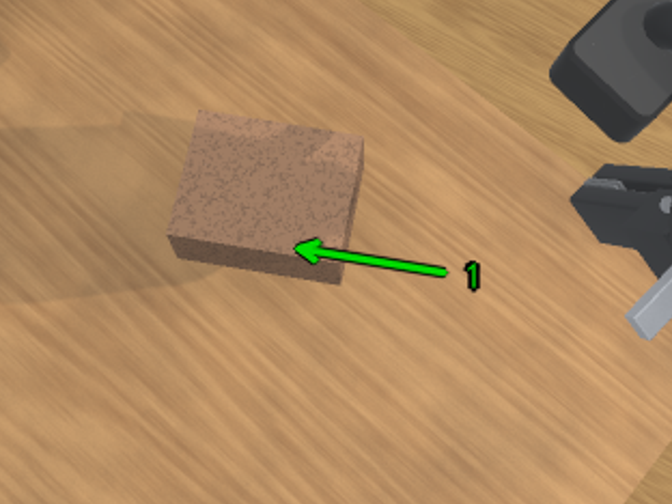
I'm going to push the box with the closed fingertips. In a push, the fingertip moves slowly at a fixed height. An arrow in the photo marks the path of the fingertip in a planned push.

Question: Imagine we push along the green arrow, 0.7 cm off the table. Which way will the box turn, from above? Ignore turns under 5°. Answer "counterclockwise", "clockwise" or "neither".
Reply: clockwise
